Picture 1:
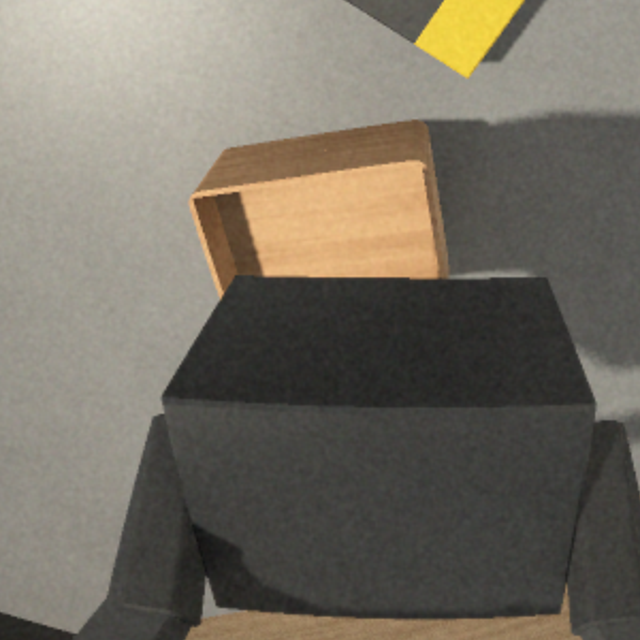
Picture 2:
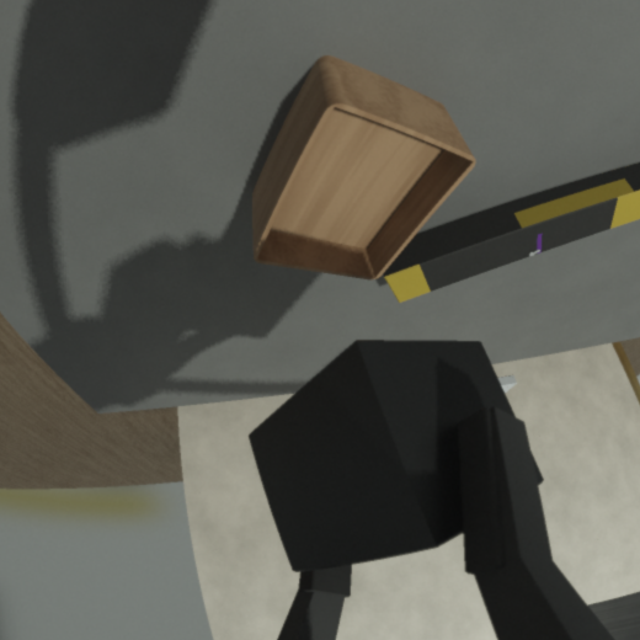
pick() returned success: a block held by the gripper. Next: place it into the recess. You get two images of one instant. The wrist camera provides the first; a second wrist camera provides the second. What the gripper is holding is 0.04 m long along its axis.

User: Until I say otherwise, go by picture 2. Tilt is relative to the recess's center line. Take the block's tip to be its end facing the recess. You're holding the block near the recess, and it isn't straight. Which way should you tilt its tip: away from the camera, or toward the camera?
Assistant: away

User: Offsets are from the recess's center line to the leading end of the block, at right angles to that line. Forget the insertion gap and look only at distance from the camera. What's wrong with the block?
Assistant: Too far from the camera.

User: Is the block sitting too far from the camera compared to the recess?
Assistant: Yes

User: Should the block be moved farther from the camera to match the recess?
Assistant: No

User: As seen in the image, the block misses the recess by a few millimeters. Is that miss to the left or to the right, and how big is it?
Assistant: To the left, 11 mm

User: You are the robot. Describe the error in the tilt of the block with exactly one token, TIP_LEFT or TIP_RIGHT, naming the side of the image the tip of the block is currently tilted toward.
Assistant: TIP_LEFT

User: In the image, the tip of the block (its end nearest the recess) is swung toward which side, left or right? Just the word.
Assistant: left

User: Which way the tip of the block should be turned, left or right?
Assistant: It should be turned to the right.
